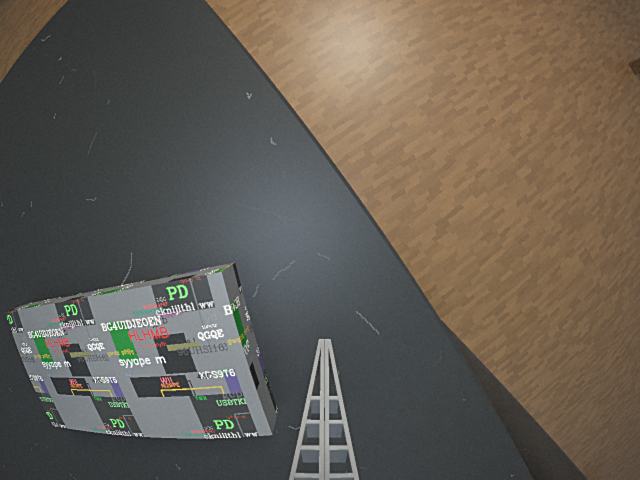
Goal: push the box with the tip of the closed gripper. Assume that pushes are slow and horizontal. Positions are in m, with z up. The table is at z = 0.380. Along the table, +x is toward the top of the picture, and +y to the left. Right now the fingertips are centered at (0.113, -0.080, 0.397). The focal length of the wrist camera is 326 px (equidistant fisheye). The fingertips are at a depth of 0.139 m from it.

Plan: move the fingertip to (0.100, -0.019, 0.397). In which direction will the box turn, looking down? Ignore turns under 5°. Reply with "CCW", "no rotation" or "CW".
no rotation
